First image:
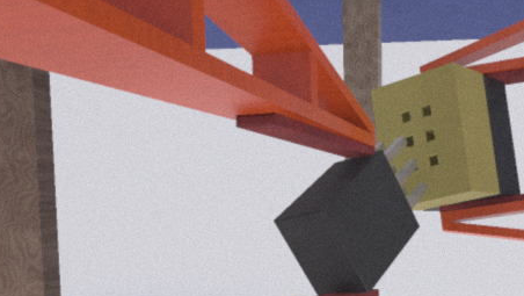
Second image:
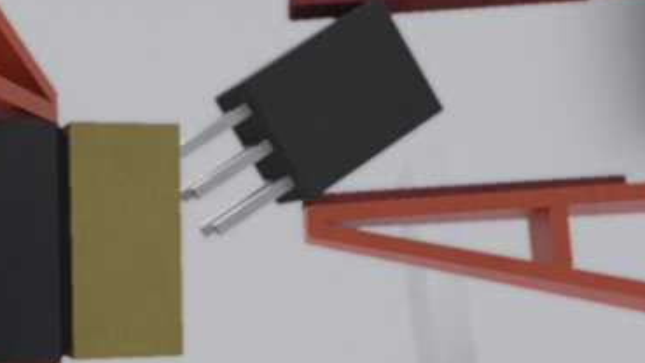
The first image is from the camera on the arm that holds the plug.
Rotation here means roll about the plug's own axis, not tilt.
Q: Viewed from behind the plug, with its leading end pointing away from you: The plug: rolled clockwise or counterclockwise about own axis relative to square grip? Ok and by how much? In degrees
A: Counterclockwise, 9°
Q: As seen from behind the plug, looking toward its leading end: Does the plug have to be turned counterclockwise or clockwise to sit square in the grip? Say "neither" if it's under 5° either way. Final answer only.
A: Clockwise
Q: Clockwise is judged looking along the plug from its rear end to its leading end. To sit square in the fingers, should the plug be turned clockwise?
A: Yes
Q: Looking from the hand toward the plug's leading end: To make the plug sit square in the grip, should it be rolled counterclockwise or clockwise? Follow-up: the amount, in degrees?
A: Clockwise, 9°
